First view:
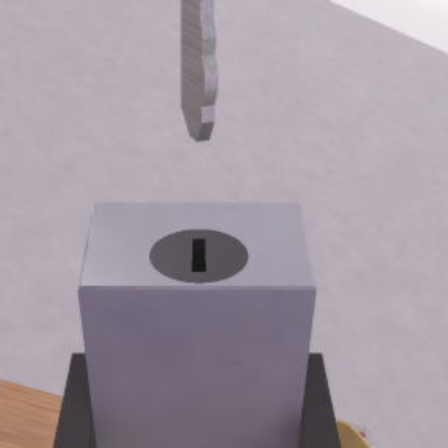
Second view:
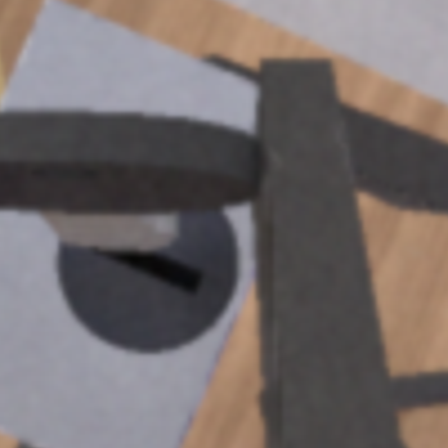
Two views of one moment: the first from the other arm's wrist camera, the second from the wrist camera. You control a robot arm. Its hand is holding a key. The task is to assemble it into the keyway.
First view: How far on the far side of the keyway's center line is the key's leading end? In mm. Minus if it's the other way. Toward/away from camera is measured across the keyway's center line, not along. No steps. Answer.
+1.3
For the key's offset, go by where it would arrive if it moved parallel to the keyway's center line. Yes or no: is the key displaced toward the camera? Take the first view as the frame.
No
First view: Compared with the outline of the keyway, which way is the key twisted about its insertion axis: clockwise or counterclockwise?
It's twisted counterclockwise.
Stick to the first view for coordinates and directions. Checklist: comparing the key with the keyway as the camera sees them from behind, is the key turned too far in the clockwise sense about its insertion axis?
No
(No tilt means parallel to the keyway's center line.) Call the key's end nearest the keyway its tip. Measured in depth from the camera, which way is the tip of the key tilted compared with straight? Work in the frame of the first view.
Toward the camera
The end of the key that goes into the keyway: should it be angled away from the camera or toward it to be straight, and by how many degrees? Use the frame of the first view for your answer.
Away from the camera, 6°
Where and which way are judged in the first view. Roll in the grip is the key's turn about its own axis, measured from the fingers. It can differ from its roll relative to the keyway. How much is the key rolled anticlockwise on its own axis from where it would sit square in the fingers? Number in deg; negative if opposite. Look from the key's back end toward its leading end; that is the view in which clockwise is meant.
-2
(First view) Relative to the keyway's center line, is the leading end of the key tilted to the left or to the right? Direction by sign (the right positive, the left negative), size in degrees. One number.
-1
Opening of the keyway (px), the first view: (198, 255)
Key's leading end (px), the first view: (199, 137)
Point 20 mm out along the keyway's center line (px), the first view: (199, 125)
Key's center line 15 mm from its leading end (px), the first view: (200, 17)
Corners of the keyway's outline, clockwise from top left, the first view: (192, 238), (205, 238), (206, 272), (191, 272)
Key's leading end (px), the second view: (131, 237)
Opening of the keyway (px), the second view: (148, 261)
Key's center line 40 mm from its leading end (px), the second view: (65, 146)
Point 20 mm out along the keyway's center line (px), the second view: (147, 242)
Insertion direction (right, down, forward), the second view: [0.03, 0.07, 1.00]
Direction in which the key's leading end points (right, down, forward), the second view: [0.11, 0.11, 0.99]
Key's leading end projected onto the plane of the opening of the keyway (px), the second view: (133, 255)
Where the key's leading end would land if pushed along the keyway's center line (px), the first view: (199, 250)
